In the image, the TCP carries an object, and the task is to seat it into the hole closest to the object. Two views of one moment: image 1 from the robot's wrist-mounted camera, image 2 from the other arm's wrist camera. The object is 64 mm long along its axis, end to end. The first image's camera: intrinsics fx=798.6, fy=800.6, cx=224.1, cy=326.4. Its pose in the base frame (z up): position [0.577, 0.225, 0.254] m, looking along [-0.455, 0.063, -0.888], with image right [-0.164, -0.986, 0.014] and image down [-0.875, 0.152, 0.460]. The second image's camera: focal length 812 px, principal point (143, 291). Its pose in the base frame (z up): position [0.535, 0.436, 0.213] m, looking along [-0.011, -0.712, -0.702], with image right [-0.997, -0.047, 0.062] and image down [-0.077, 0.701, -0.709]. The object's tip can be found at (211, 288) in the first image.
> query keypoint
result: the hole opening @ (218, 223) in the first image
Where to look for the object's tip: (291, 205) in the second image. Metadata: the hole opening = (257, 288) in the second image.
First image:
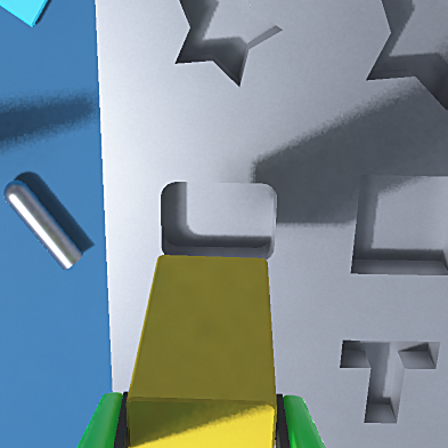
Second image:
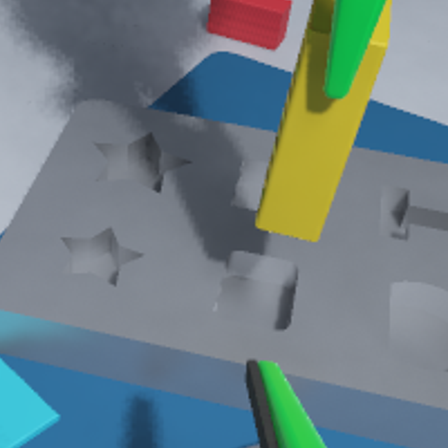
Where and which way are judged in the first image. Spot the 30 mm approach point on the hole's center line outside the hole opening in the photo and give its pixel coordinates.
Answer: (219, 261)
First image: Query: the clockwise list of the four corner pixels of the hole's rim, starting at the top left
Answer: (160, 181), (278, 183), (273, 262), (161, 260)
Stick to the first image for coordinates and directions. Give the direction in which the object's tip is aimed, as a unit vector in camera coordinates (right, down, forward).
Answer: [0.02, -0.50, 0.86]
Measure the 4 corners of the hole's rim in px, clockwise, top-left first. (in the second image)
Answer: (229, 248), (299, 263), (289, 333), (212, 316)
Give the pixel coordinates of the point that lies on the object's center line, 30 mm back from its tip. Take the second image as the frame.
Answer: (316, 124)
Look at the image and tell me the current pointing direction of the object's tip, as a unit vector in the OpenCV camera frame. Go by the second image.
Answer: [-0.10, 0.68, 0.73]
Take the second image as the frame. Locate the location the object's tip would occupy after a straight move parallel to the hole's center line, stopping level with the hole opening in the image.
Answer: (269, 295)
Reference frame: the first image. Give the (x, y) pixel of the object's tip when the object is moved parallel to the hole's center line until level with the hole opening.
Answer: (211, 236)
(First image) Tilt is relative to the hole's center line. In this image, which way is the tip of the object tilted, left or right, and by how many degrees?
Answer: Right, 2 degrees
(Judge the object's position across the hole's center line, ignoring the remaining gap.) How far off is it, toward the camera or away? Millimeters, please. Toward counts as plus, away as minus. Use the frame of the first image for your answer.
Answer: -4.2 mm
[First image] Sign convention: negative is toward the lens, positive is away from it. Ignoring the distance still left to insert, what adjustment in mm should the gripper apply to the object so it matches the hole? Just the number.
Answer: -4.2
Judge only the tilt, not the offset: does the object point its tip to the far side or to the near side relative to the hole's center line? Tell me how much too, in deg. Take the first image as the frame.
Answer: Near side, 3 degrees
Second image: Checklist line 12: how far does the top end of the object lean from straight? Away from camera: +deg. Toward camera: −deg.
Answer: -2°
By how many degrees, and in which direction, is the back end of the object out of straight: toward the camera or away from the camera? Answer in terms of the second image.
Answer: 2°, toward the camera
